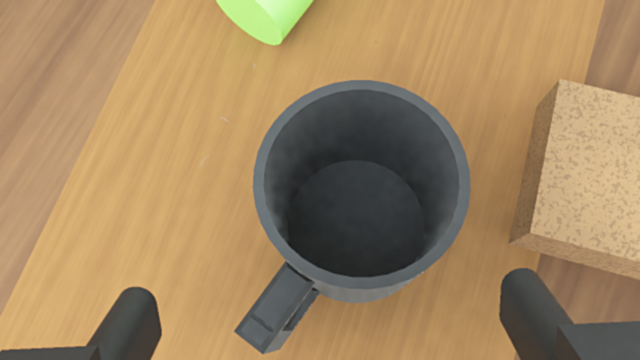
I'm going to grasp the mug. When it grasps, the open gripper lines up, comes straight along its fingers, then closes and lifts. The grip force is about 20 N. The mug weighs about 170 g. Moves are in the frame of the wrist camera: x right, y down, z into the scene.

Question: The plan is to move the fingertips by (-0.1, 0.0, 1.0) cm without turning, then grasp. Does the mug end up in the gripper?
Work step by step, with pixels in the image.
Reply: Open fingertips: (167, 305) and (486, 290)
Their height above the table: 8.5 cm
Way in: clear.
Between the pads: nothing. They close 0.3 cm short of it.
Answer: No.
